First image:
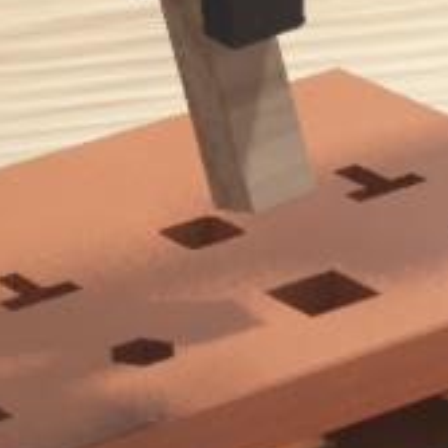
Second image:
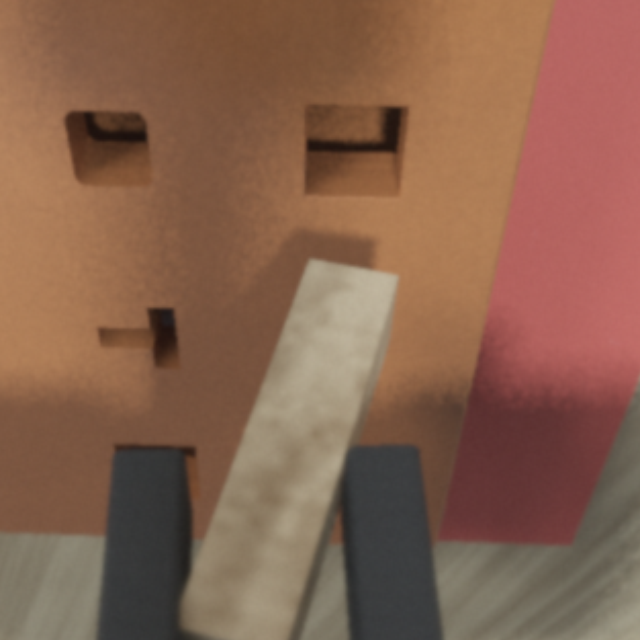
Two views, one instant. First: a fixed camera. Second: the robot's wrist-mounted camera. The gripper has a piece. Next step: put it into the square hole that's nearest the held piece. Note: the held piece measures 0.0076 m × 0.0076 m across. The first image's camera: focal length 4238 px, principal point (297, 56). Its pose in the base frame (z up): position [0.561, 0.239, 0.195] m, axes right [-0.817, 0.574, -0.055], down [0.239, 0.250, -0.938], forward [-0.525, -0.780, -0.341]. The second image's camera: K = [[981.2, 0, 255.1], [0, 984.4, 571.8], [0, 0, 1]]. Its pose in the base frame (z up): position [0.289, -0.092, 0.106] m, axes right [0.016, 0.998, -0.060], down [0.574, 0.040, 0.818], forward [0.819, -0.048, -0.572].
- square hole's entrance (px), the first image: (322, 292)
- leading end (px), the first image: (265, 198)
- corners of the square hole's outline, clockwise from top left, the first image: (262, 291), (332, 269), (382, 293), (312, 317)
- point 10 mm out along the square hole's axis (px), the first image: (317, 201)
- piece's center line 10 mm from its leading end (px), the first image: (240, 103)
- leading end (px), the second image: (350, 301)
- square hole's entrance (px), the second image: (354, 154)
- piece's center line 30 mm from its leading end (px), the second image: (253, 594)
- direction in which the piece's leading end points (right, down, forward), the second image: [0.28, -0.83, 0.48]
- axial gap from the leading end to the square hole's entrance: 12.0 mm
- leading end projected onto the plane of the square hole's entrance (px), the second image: (351, 215)
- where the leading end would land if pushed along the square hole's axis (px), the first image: (272, 309)
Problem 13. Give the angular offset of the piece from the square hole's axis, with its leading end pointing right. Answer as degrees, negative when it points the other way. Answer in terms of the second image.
13
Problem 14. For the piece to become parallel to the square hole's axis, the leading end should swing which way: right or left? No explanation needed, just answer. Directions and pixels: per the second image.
left
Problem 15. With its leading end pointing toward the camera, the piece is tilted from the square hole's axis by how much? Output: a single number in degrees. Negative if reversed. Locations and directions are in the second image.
4
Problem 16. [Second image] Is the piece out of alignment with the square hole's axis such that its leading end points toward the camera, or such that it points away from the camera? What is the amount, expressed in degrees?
toward, 4°
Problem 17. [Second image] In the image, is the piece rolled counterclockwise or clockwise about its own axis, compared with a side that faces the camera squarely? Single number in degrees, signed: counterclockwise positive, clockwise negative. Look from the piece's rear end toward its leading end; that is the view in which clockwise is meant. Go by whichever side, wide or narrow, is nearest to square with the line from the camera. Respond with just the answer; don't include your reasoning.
10
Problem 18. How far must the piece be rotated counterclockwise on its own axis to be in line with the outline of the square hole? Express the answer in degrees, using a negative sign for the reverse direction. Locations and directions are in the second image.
1
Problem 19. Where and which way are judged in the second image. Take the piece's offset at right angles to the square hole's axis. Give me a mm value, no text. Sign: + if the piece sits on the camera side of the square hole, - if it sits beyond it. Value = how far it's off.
-6.2
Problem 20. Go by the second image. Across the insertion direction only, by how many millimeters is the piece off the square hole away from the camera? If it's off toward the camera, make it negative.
+6.2 mm
